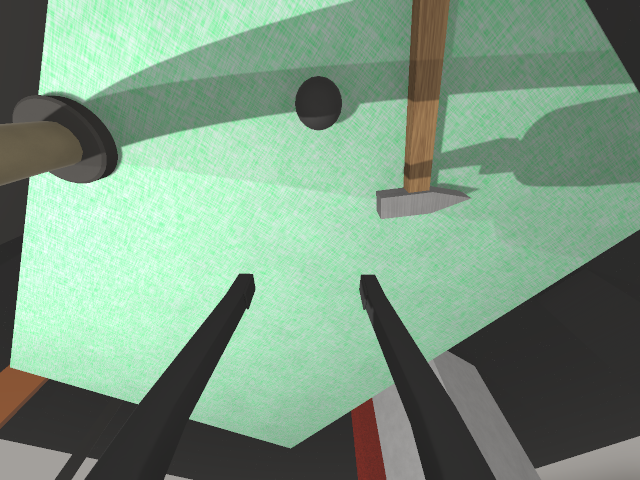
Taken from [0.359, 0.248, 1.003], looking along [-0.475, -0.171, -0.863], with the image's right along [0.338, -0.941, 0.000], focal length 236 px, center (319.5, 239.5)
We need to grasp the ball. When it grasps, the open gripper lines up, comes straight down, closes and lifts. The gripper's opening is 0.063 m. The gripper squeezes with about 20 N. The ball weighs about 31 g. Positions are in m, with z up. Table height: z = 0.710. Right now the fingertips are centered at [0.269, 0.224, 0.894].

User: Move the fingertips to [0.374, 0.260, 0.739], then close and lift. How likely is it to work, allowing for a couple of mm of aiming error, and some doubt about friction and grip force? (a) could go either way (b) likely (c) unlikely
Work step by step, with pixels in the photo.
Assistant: Open fingertips: [279, 78] and [346, 78]
Their height above the table: 0.029 m
Way in: clear.
The fingers overlap it by 0.011 m from their tips.
They meet a corner or a slope.
That's too steep for friction to hold.
Answer: c
